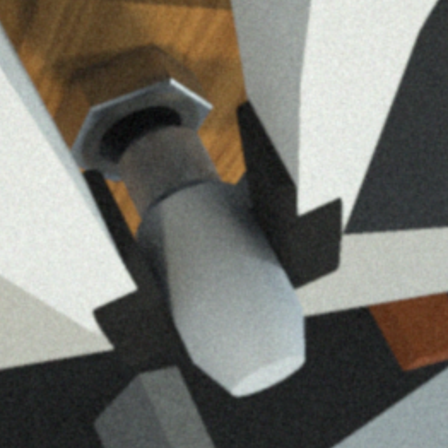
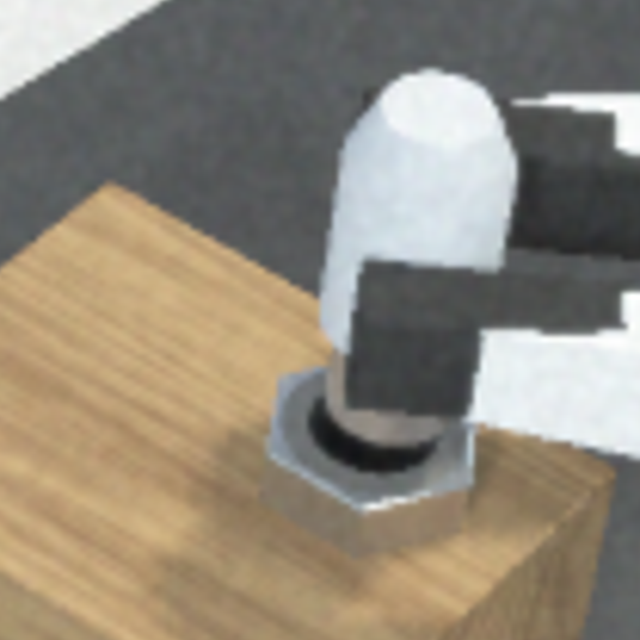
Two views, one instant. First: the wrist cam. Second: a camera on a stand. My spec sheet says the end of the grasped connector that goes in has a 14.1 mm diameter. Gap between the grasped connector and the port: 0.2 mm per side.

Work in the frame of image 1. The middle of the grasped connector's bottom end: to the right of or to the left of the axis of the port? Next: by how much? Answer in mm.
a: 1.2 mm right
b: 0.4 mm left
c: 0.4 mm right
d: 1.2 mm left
a
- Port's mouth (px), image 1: (141,135)
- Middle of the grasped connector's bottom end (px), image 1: (154,145)
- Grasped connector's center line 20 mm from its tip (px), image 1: (205,249)
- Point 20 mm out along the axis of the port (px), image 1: (191,237)
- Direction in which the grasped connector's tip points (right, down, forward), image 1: [-0.44, -0.85, 0.28]
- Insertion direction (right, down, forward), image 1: [-0.44, -0.85, 0.28]
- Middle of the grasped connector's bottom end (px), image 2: (387,413)
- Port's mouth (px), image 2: (373,428)
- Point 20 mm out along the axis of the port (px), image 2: (396,290)
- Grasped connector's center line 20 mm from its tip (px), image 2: (410,274)
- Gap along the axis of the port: 3.3 mm
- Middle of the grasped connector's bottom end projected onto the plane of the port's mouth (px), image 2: (383,436)
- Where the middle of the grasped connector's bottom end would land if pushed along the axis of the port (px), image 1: (146,129)
